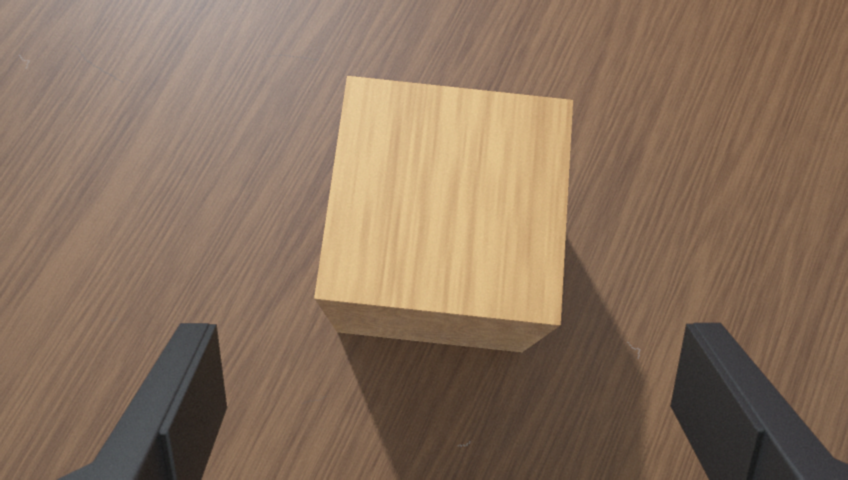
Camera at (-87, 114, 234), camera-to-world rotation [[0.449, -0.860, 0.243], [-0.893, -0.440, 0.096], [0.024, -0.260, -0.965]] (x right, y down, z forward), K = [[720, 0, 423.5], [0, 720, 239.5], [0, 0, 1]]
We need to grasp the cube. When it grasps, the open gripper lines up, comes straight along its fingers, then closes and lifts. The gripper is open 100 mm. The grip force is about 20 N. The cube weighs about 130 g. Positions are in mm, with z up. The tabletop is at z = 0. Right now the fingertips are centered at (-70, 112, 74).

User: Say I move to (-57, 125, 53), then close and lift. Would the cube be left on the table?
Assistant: No.

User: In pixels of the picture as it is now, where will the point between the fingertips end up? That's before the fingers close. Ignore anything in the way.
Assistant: (423, 303)

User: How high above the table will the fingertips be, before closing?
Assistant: 53 mm
